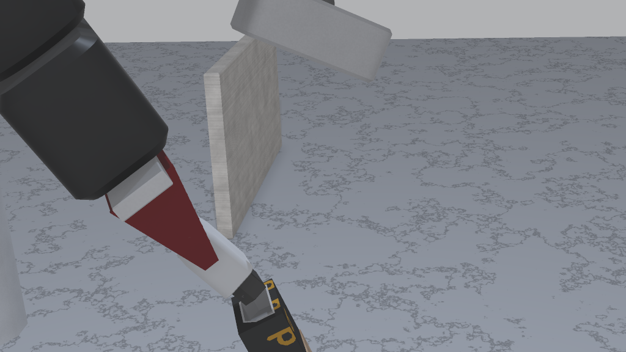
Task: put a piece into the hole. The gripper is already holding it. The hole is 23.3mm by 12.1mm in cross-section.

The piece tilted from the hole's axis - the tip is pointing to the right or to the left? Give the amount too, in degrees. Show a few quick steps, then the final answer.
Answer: Tip at [252, 289]
10 mm back along its center line: [234, 275]
If it were straight, that would be at [242, 271]
The difference has a component of 8.3 px to the left
At about 2.43 px/mm, that's 8.3 / 2.43 = 3.4 mm
Its rear end leans asin(3.4 / 10) = 20° that way, so its tip points to the right
So: 20° right

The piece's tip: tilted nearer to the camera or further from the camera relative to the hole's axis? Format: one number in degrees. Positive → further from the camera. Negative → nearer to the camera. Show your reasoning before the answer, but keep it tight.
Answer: Tip at [252, 289]
10 mm back along its center line: [234, 275]
If it were straight, that would be at [242, 271]
The difference has a component of 1.5 px further from the camera
At about 1.08 px/mm, that's 1.5 / 1.08 = 1.4 mm
Its rear end leans asin(1.4 / 10) = 8° that way, so its tip points nearer to the camera
So: -8

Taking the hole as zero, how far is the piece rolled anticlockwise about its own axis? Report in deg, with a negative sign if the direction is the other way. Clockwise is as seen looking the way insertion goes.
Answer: 9
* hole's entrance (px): [255, 305]
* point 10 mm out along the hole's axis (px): [245, 286]
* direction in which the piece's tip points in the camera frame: [0.70, 0.65, 0.29]
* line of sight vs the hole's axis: 61°
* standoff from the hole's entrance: 7.4 mm
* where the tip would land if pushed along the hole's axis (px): [259, 303]
